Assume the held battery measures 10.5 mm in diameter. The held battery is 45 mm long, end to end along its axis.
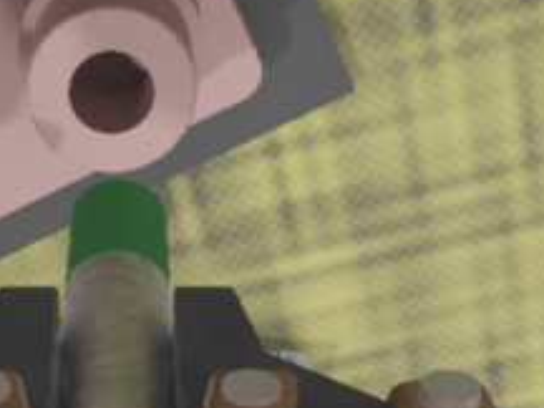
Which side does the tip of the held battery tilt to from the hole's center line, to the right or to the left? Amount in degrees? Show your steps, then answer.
Tip at [118, 221]
30 mm back along its center line: [116, 377]
If it were straight, that would be at [119, 365]
The difference has a component of 3.1 px to the left
At about 11.12 px/mm, that's 3.1 / 11.12 = 0.3 mm
Its back end leans asin(0.3 / 30) = 1° that way, so its tip points to the right
=> Right, 1°
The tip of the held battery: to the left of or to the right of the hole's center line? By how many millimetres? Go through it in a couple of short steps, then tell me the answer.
Tip at [118, 221], hole at [111, 93]
Gap along the axis ≈ 41.5 mm
Pushed straight in, it lands at [118, 88]
Its miss has a component of 6.8 px to the right
Scale that way ≈ 7.41 px/mm
Offset = 6.8 / 7.41 = 0.9 mm
=> Right, 0.9 mm
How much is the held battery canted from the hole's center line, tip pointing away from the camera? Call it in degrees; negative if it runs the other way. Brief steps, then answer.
If it were straight, the held battery would be seen about 25° from end-on
It's seen about 28° from end-on
Its back end leans 28 - 25 = 3° further from the camera, so its tip points nearer to the camera
=> -3
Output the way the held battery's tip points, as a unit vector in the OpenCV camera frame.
[0.01, -0.58, 0.81]
